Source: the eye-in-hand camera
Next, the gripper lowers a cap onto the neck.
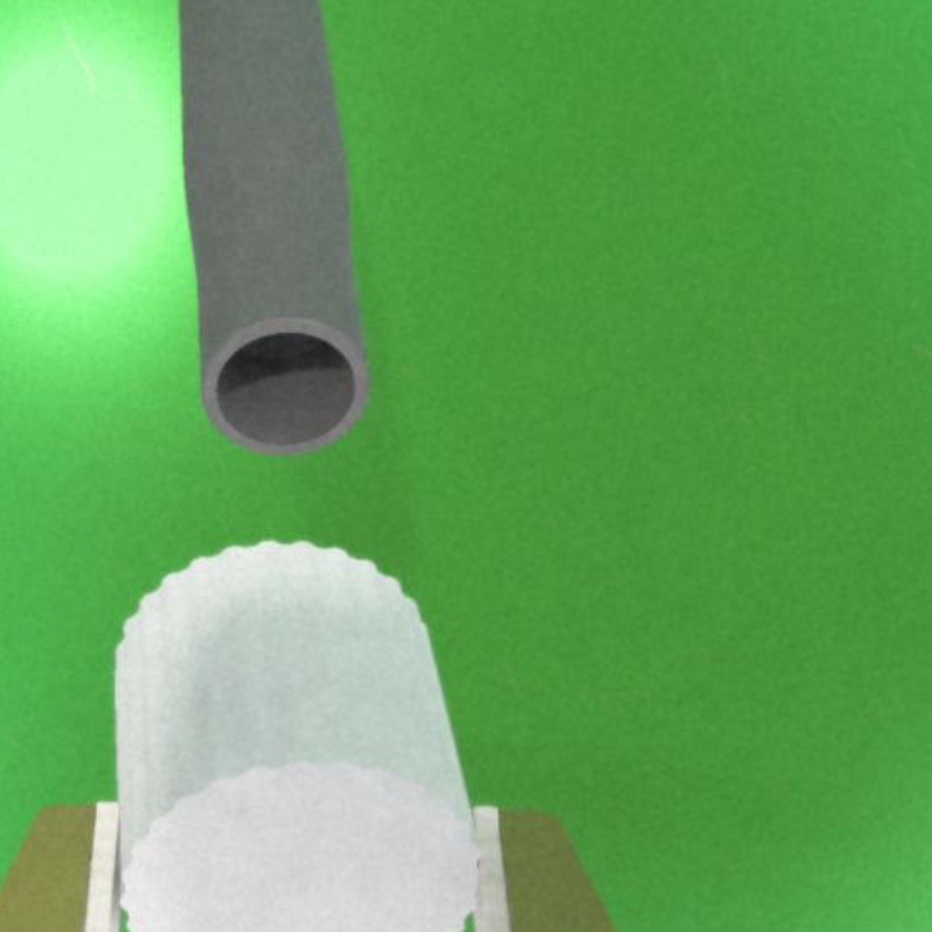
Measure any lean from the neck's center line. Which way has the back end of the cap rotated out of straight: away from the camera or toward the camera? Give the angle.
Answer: Toward the camera, 3°
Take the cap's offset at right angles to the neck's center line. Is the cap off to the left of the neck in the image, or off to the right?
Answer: It's off to the left.
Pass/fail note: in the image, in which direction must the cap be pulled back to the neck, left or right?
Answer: Right
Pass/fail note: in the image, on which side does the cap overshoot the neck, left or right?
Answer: Left
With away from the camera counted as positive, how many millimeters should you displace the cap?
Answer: 18.5 mm
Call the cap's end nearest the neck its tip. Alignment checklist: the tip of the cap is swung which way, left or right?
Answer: left
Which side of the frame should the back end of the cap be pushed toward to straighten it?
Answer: Left
